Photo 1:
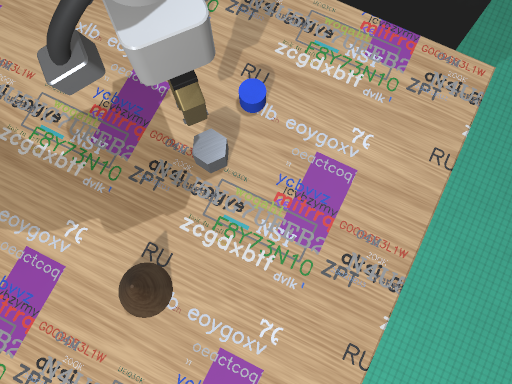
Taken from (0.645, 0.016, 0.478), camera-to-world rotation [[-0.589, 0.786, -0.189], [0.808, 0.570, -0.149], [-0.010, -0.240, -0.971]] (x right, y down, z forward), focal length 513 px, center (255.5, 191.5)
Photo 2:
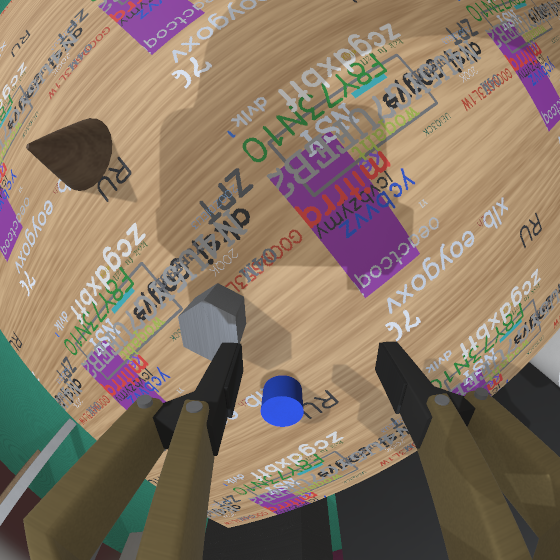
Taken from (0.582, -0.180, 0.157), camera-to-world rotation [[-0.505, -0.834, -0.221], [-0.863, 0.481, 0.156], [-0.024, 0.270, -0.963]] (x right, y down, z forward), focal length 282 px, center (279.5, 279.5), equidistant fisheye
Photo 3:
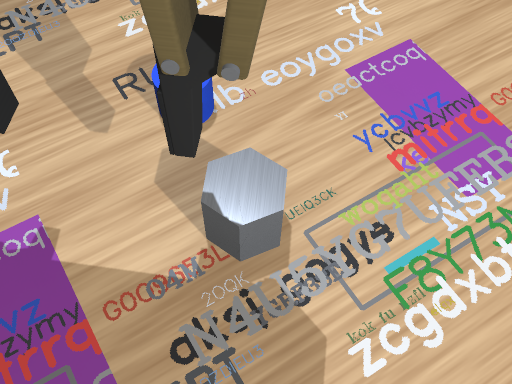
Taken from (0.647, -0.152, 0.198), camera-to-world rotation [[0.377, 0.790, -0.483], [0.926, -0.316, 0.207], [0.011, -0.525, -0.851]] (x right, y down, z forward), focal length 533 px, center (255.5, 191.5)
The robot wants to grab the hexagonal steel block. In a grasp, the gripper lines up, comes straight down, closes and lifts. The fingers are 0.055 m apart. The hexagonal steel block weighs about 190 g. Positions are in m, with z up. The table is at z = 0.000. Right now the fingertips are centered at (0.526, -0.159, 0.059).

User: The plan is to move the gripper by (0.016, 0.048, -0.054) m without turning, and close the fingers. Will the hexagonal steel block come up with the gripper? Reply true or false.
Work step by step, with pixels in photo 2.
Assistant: Open fingertips: (178, 323) and (266, 325)
Their height above the table: 0.005 m
Way in: clear.
The fingers overlap it by 0.025 m from their tips.
Width at the pads: 0.030 m
Once gripped, the pads press on it head-on.
Weight: about 190 g
Center of mass: (214, 320), 0.008 m horizontally from the middle of where it's gripped
The pads can hold that.
Answer: true
